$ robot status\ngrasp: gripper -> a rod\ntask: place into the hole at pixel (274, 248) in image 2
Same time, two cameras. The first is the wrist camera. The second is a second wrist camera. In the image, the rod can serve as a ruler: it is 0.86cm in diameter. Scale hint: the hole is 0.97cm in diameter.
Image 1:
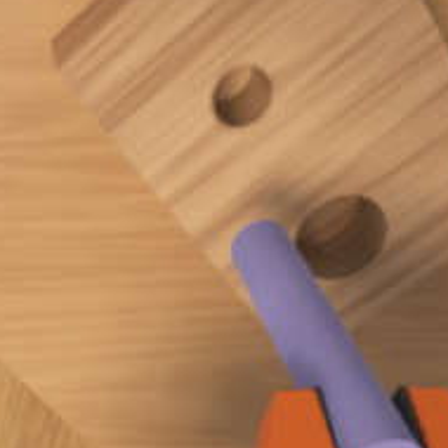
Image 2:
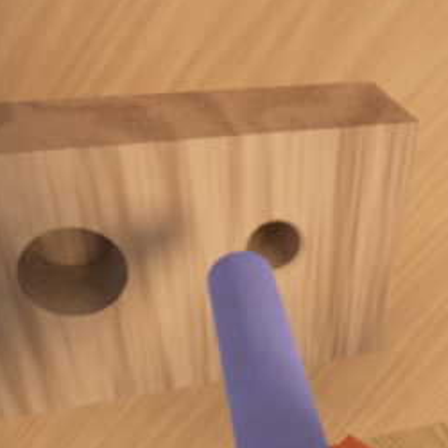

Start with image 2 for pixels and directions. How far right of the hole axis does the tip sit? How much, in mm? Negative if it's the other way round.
-6.5
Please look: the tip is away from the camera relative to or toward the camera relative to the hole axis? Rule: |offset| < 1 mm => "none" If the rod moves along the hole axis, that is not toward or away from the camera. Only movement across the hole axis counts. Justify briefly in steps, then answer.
Image 2: tip at [240, 279], hole at [274, 248]
Image 1: tip at [258, 245], hole at [243, 98]
Let g be the gap along the axis, d the offset away from image 2's camera, and s the offset to the right in image 2
s ≈ -6.5 mm
In image 2 it looks 1.5 mm out along the axis: 0.57 g + 0.82 d + 0.04 s = 1.5
In image 1 it looks -10.7 mm across the axis (right is positive): 0.94 d - 0.33 s = -10.7
Solving: g = 22.7 mm, d = -13.7 mm
Answer: Toward
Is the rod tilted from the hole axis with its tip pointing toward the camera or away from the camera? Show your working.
If it were straight, the rod would be seen about 36° from end-on
It's seen about 34° from end-on
Its back end leans 36 - 34 = 2° toward the camera, so its tip points away from the camera
Answer: Away
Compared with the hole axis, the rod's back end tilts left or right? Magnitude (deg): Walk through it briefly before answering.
Tip at [240, 279]
20 mm back along its center line: [266, 383]
If it were straight, that would be at [284, 382]
The difference has a component of 16.5 px left
At about 9.42 px/mm, that's 16.5 / 9.42 = 1.8 mm
Its back end leans asin(1.8 / 20) = 5° that way, so its tip points right
Answer: Left, 5 degrees
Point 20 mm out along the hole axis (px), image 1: [275, 139]
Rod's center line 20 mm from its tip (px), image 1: [300, 321]
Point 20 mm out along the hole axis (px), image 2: [311, 318]
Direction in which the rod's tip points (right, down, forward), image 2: [-0.21, -0.64, 0.74]
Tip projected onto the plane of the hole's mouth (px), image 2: [206, 199]
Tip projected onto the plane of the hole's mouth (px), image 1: [227, 189]
